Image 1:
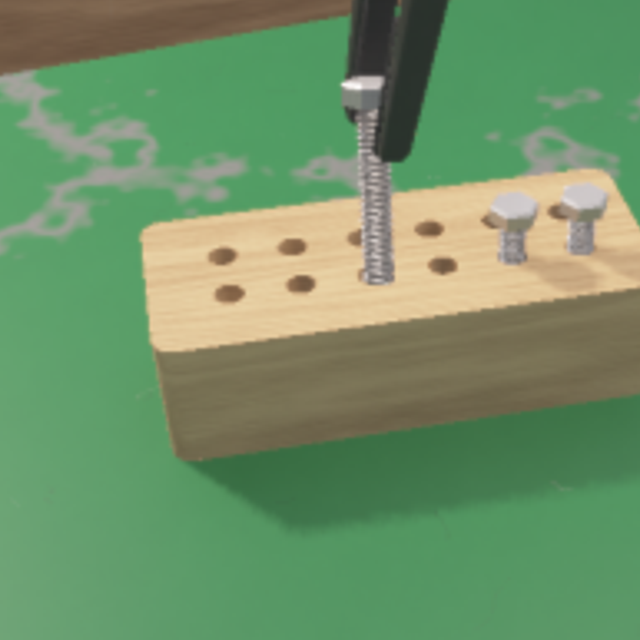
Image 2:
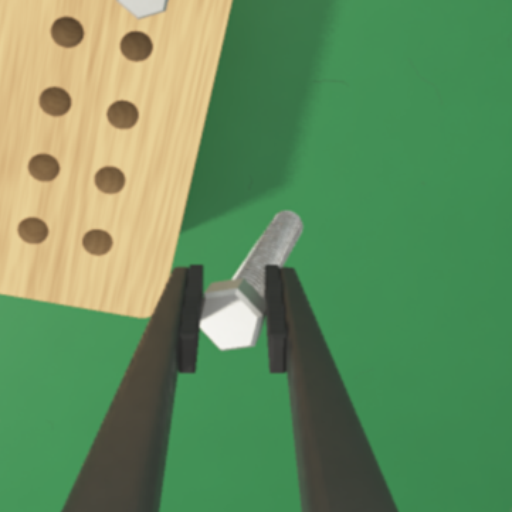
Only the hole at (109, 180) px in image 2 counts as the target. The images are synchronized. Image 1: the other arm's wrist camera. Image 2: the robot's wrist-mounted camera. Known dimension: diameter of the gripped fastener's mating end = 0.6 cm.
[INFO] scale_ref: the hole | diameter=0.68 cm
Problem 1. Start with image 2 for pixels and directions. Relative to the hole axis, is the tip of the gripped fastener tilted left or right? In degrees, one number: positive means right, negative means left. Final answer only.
17.8
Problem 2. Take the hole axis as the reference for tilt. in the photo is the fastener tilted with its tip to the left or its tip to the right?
right
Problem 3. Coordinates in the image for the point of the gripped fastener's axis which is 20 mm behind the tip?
(258, 272)
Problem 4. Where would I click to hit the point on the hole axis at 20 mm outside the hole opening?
(95, 229)
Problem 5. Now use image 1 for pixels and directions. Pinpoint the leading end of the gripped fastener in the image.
(379, 281)
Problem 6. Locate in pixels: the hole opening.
(301, 284)
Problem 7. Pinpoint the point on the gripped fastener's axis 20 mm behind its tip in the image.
(375, 174)
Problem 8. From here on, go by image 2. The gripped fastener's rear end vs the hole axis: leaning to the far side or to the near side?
Near side
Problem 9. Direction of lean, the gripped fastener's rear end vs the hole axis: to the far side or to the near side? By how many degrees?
5.2° to the near side
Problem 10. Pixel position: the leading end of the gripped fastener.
(288, 224)
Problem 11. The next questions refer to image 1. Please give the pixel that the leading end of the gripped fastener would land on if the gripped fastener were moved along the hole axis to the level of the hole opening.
(383, 382)
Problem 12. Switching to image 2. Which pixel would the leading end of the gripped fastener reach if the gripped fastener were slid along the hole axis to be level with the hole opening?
(282, 164)
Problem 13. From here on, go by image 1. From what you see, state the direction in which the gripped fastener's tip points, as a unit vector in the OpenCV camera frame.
[0.02, 0.91, 0.41]
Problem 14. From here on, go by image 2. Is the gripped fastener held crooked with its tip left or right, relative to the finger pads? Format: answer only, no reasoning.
Right
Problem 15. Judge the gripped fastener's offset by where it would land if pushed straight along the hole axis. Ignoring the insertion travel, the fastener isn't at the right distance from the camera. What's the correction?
Move it farther from the camera.
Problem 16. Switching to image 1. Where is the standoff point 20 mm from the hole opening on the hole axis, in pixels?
(294, 205)
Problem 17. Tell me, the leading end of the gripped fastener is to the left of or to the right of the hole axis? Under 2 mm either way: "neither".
Right
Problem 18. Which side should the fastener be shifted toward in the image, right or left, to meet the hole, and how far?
Left, 15.4 mm
